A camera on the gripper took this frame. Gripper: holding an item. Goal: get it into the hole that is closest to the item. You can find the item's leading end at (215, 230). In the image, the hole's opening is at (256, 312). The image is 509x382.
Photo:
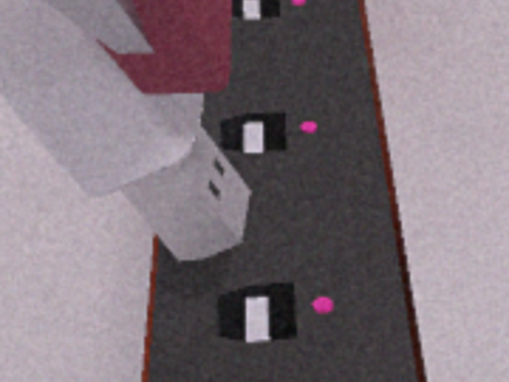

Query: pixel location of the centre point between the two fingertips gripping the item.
(50, 46)
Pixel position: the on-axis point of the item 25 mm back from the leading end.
(68, 47)
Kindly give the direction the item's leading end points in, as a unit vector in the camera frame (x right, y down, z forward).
[0.43, 0.75, 0.50]
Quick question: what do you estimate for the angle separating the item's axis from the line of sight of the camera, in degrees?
60°
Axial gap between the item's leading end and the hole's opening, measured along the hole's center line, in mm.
9.1 mm
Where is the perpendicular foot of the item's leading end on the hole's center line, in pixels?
(251, 242)
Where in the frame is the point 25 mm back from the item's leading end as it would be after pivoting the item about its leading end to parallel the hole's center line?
(197, 14)
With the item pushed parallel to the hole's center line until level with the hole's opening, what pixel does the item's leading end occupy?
(221, 300)
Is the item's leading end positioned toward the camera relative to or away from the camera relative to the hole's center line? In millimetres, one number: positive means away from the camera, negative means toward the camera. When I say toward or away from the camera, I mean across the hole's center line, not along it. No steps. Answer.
2.5
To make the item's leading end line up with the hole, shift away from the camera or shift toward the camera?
Toward
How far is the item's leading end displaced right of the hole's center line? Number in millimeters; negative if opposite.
-3.4
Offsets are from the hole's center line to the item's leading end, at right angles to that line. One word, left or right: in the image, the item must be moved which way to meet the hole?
right
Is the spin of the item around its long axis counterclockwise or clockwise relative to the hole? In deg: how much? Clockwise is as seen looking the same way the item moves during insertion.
Clockwise, 7°
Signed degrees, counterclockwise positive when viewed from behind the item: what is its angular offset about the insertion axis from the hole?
-7
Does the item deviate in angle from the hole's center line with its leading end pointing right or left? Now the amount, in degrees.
Right, 28°
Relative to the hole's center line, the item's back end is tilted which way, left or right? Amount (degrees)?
Left, 28°
